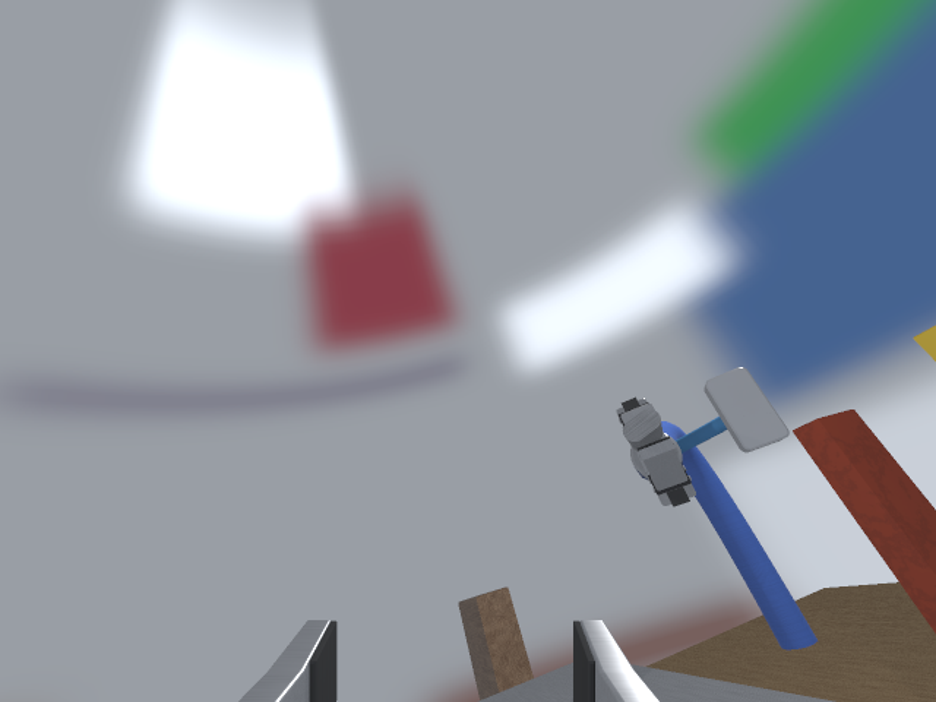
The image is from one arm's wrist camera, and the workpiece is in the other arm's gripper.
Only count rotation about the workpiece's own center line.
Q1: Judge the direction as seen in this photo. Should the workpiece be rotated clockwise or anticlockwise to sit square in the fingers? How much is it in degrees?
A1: clockwise, 14.8°

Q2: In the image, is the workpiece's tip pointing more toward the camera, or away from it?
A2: toward

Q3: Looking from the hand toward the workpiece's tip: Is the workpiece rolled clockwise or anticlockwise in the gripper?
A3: clockwise
